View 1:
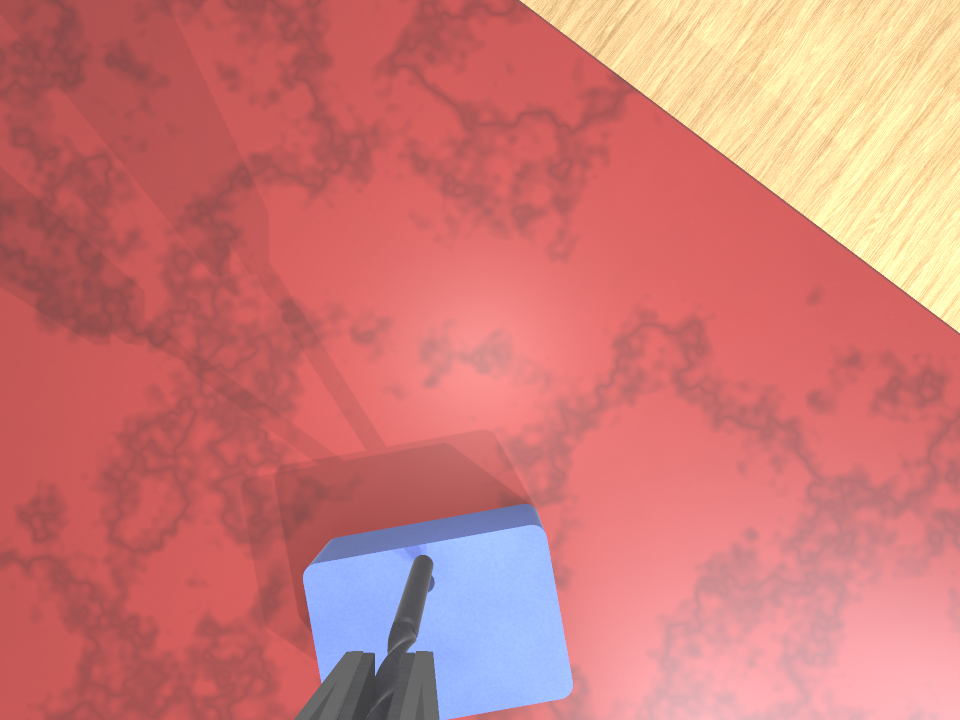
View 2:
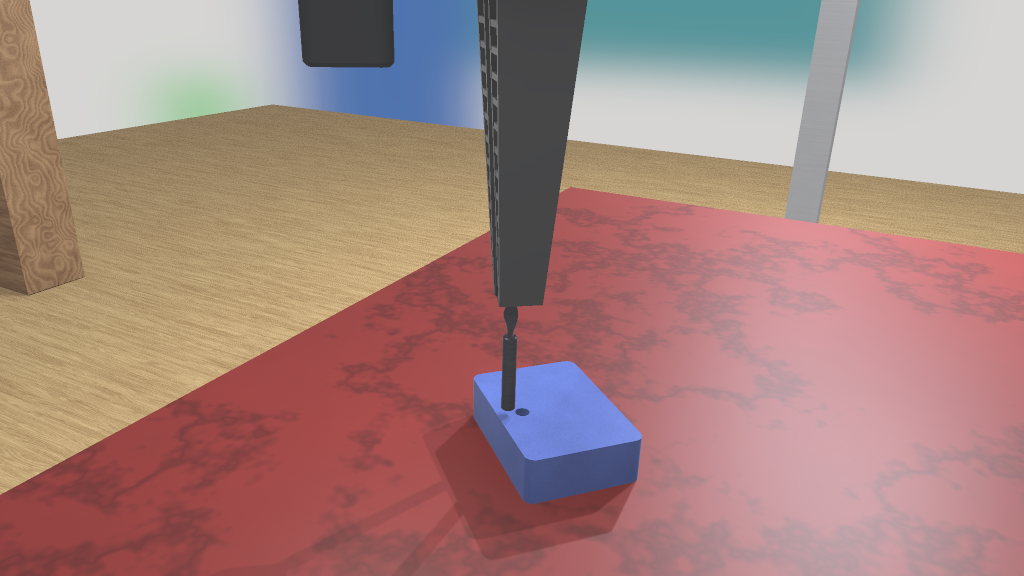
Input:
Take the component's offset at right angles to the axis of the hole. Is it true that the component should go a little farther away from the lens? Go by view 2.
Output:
Yes
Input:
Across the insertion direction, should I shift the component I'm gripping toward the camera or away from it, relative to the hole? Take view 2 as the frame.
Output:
I should shift it away from the camera.
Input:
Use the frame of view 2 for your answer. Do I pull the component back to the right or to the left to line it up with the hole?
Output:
right
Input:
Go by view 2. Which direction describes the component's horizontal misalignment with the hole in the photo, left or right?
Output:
Left
